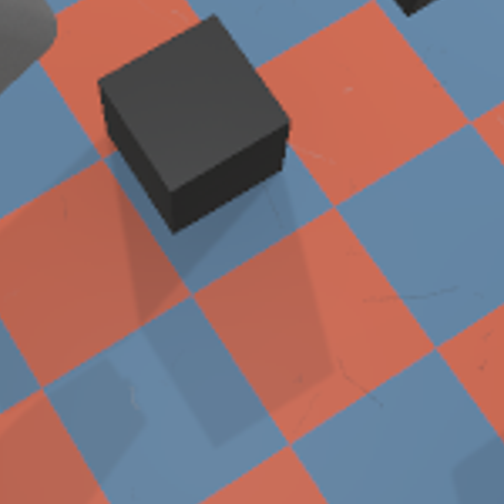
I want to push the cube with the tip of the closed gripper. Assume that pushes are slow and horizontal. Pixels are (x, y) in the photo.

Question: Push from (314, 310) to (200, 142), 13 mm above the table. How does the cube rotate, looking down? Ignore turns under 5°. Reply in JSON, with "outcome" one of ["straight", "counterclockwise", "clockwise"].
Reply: {"outcome": "straight"}
